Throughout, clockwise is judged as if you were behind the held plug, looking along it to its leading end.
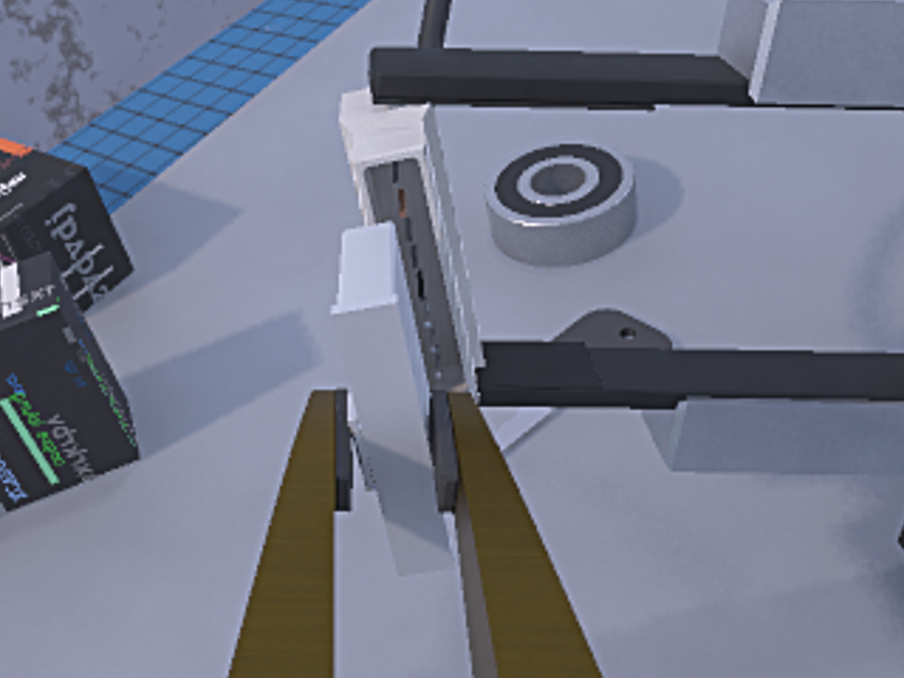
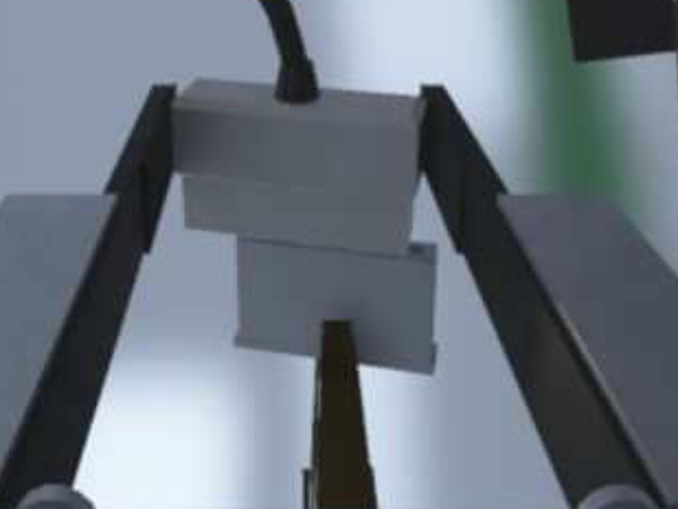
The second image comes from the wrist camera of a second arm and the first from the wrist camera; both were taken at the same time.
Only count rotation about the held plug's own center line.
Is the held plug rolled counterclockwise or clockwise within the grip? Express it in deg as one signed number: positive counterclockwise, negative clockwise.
14

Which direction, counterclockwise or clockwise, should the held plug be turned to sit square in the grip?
clockwise
